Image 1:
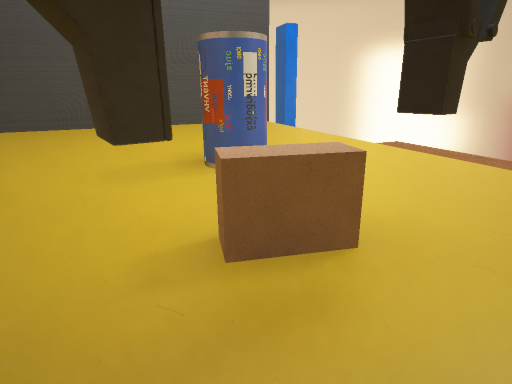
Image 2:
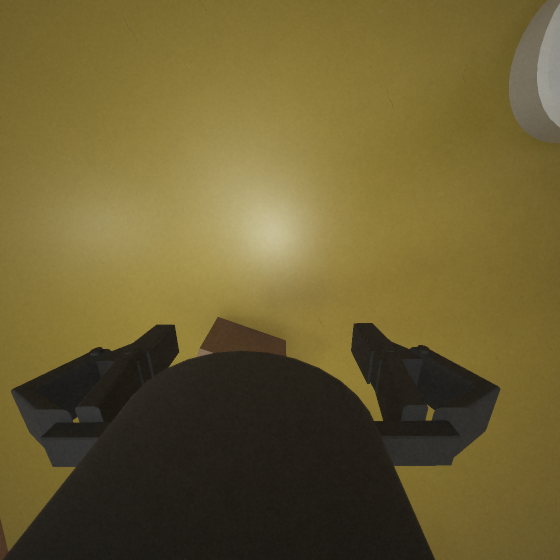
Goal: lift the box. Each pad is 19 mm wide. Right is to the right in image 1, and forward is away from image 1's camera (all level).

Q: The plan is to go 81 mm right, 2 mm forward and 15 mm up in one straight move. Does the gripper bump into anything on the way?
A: No.
